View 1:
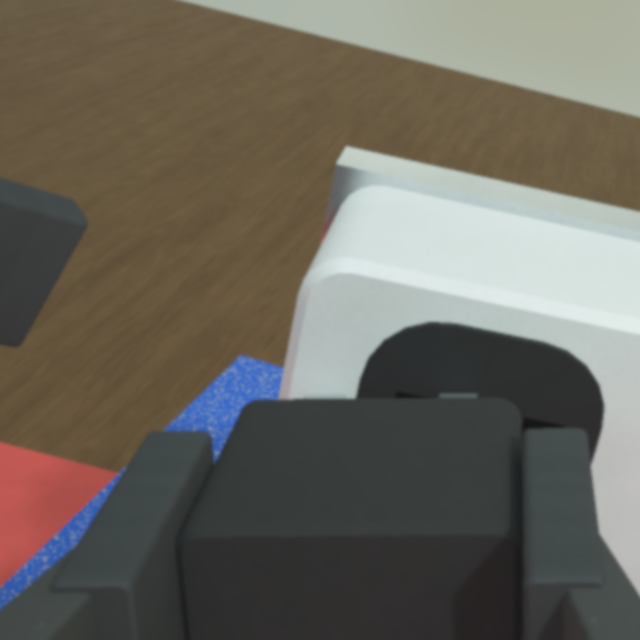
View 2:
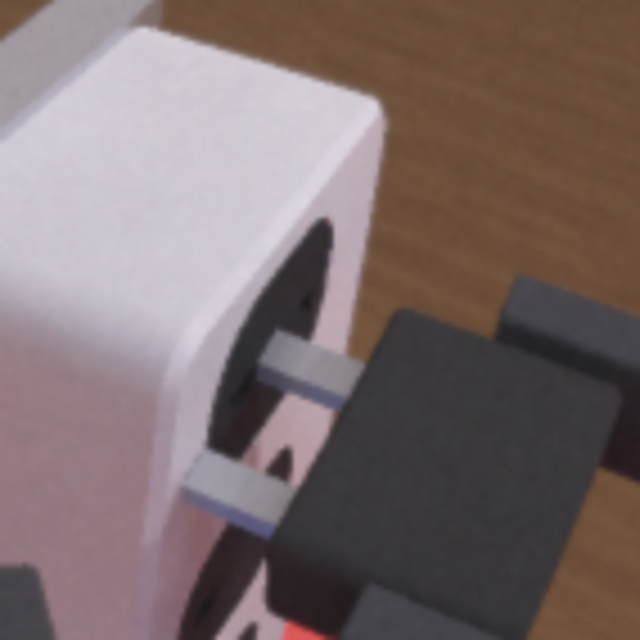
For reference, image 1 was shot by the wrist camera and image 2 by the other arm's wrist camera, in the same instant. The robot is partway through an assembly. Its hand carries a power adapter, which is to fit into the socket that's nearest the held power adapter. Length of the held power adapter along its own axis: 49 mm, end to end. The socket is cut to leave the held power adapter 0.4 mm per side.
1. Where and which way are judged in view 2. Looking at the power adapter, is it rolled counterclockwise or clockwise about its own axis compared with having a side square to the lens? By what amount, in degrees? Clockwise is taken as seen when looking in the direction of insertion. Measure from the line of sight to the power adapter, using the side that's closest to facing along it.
32 degrees clockwise

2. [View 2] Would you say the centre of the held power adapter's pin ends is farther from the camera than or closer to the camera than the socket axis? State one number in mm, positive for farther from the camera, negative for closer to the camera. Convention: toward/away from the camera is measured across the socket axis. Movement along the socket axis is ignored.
-11

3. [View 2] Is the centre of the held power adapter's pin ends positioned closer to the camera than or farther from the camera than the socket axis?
closer

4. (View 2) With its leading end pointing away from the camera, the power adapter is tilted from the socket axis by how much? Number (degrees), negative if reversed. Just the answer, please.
0

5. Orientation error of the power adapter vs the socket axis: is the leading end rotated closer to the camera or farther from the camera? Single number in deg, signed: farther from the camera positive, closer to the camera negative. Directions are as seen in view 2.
0

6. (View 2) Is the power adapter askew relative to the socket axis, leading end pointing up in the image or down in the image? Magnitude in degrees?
0 degrees

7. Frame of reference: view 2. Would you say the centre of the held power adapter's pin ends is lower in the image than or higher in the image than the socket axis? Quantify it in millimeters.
10 mm lower

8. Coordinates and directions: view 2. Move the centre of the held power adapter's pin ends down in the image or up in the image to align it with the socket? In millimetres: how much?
10 mm up

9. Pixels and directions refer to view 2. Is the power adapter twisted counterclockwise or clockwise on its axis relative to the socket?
counterclockwise
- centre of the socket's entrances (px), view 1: (478,420)
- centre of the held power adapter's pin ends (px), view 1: (393,403)
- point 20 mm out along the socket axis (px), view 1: (473,487)
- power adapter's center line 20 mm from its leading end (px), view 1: (379,468)
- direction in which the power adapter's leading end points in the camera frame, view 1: [-0.03, -0.28, 0.96]
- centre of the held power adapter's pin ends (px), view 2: (228,412)
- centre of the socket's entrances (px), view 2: (272,352)
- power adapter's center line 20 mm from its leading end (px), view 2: (362,467)
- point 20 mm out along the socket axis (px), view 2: (400,402)
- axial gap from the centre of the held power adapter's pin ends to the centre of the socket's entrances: 0 mm
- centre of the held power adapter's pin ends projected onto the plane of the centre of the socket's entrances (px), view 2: (227,411)
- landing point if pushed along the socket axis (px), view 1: (393,402)
